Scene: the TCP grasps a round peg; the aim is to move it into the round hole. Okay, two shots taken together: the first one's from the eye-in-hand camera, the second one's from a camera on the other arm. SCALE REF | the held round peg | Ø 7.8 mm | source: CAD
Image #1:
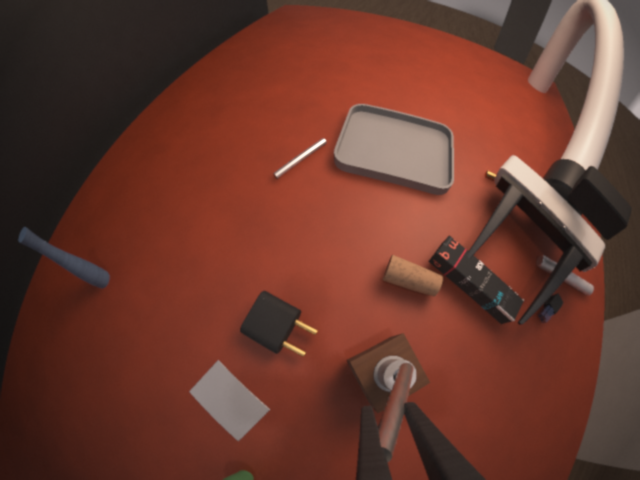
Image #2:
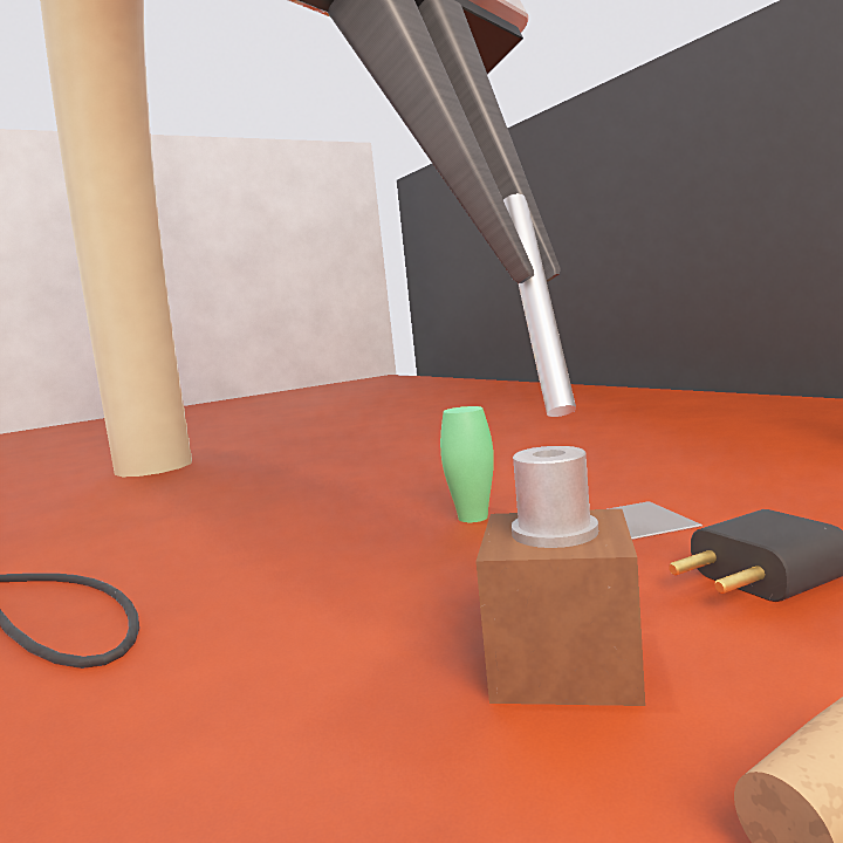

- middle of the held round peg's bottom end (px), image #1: (406, 369)
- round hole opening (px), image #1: (400, 376)
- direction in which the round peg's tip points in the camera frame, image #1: [0.37, 0.07, 0.93]
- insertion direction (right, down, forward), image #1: [0.00, 0.43, 0.90]
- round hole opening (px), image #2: (548, 453)
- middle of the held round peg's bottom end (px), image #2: (561, 411)
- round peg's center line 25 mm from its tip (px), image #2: (542, 328)
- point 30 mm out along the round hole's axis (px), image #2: (540, 343)
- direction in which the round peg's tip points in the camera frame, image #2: [0.14, 0.93, -0.35]
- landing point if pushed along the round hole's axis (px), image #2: (564, 454)
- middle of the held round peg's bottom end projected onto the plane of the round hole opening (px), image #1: (400, 368)

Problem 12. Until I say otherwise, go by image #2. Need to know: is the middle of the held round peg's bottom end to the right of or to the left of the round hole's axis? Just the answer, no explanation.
right

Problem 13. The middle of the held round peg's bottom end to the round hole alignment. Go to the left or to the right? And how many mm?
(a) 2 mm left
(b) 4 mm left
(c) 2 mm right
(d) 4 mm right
b

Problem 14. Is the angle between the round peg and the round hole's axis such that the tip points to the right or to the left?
right

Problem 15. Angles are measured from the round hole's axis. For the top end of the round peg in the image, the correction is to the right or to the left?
right

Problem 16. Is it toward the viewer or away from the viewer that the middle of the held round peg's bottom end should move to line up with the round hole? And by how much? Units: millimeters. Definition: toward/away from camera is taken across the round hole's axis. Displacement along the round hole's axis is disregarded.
away, 2 mm

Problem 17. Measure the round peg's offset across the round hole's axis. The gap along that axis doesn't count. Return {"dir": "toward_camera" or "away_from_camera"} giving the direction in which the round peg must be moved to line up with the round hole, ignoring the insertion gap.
{"dir": "away_from_camera"}

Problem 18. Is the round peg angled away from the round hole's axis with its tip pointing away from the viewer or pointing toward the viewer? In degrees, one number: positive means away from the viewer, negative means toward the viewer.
-29

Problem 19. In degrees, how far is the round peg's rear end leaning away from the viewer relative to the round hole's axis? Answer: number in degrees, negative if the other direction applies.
29
